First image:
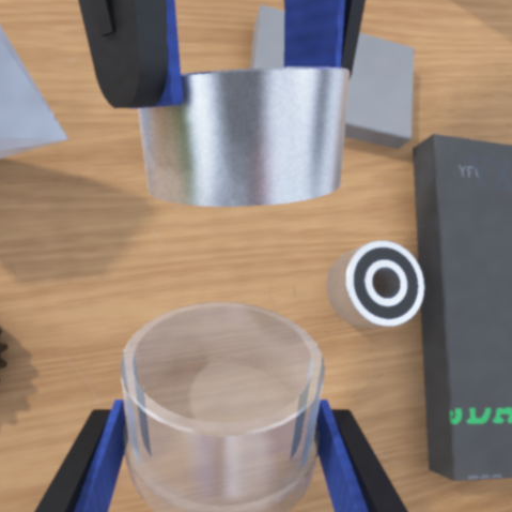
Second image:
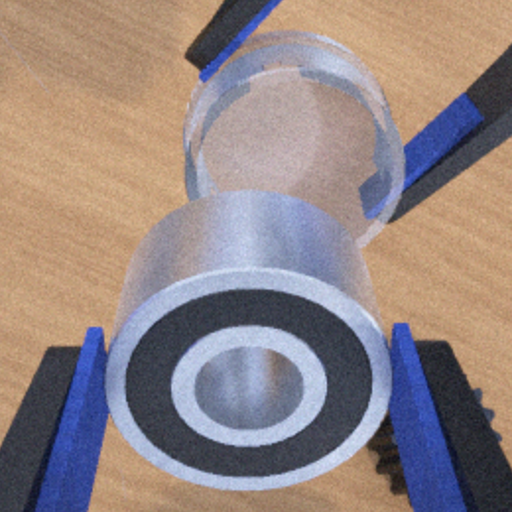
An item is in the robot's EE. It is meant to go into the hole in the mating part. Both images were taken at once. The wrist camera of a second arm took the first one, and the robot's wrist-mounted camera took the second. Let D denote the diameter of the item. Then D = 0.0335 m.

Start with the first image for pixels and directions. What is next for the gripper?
Tilt the item's rear end 4° to the right and 4° nearer to the camera, pivoting on its leading end. Shift the item 2.9 mm to the left and 9.6 mm nearer to the camera. Then push it straight in.

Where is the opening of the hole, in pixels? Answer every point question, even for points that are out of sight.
(222, 352)

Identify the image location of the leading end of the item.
(242, 184)

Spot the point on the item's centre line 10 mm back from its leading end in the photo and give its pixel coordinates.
(241, 123)

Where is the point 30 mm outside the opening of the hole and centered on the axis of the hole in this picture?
(225, 201)

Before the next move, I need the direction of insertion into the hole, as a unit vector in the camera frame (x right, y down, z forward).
[-0.01, 0.88, 0.48]

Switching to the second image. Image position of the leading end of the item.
(247, 297)

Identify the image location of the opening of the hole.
(295, 175)

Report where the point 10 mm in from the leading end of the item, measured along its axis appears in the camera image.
(248, 348)

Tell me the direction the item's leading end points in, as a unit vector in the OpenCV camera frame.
[-0.02, -0.40, 0.92]

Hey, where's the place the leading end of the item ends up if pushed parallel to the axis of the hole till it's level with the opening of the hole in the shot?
(245, 201)

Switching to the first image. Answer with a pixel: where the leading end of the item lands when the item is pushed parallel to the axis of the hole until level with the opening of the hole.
(237, 325)

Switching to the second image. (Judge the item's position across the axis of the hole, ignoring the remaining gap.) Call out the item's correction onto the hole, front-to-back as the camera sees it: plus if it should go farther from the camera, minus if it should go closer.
-4.0 mm
